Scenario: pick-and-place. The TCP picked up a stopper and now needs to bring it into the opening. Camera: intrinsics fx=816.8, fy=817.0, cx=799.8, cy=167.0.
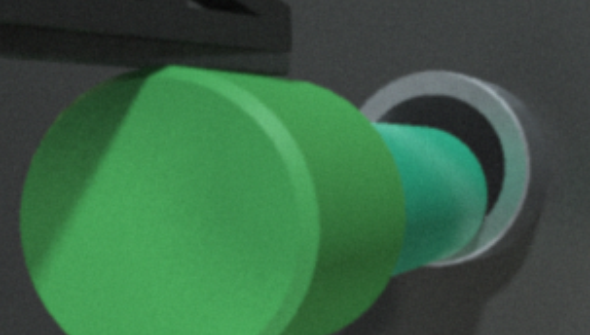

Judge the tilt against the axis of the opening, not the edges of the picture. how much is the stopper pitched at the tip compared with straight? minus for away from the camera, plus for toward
+2°
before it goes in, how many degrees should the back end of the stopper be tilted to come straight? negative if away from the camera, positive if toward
+2°
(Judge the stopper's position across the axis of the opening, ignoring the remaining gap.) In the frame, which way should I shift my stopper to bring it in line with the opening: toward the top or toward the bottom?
top
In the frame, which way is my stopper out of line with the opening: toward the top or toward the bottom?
bottom
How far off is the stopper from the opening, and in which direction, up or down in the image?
3.7 mm down
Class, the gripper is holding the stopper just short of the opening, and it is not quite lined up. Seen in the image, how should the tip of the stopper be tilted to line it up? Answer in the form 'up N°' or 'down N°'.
down 3°
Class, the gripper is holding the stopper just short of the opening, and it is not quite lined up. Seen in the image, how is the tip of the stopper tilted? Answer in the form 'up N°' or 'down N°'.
up 3°
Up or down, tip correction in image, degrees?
Down 3°
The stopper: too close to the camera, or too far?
Too far
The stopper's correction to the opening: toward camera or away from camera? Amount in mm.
Toward camera, 1.1 mm.
